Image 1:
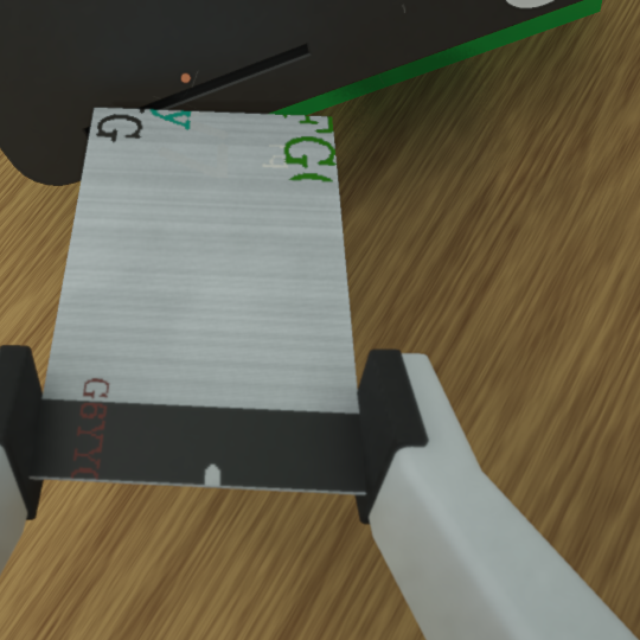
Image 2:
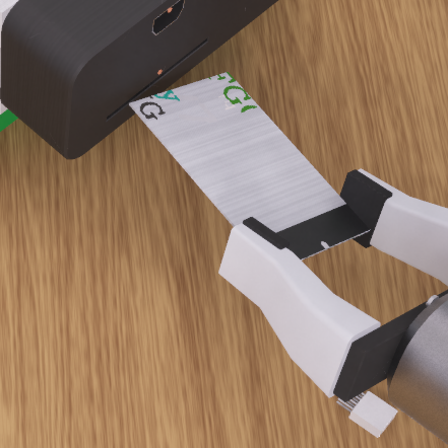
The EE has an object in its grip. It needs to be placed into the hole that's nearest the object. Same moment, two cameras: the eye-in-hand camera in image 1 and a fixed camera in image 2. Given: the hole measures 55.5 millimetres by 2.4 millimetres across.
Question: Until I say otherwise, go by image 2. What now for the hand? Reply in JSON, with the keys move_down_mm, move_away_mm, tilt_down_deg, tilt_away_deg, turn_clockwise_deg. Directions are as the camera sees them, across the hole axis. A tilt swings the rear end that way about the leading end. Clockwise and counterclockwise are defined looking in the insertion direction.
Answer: {"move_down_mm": 2.4, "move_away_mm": -3.3, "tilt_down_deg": -9, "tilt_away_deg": 2, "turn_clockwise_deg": -20}
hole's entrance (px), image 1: (192, 93)
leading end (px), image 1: (212, 113)
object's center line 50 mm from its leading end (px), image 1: (204, 297)
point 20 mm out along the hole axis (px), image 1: (199, 148)
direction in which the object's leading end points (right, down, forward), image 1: [0.05, -0.87, 0.48]
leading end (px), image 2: (179, 87)
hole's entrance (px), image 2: (158, 78)
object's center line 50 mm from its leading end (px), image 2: (260, 180)
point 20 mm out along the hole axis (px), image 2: (196, 109)
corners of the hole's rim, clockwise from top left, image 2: (107, 117), (208, 37), (207, 41), (107, 120)
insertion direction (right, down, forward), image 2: [-0.67, -0.64, 0.38]
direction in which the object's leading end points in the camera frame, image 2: [-0.55, -0.75, 0.38]
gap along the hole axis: 8 mm
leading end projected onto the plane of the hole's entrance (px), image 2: (164, 75)
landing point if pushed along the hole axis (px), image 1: (209, 93)
